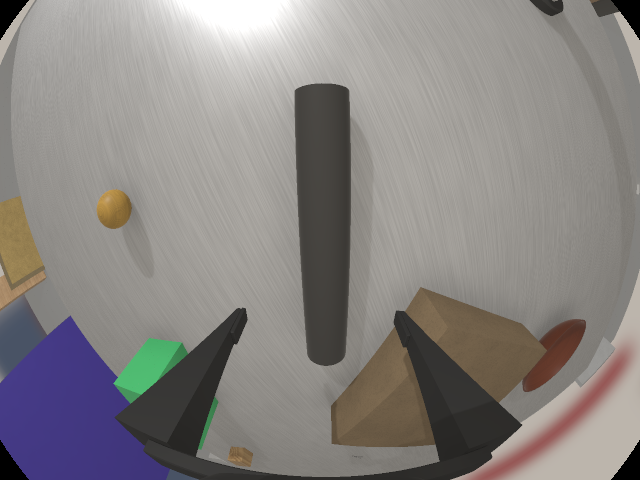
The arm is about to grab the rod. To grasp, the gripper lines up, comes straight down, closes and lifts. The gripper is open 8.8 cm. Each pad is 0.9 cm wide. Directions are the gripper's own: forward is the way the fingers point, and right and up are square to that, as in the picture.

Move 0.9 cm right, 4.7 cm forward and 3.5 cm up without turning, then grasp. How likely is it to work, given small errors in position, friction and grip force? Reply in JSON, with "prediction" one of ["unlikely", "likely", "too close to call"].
{"prediction": "too close to call"}

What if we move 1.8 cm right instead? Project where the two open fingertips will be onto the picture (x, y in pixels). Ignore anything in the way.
[275, 315] and [421, 314]

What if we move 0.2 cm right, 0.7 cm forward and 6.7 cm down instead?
[265, 375] and [378, 376]

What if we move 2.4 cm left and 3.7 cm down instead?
[223, 351] and [349, 359]
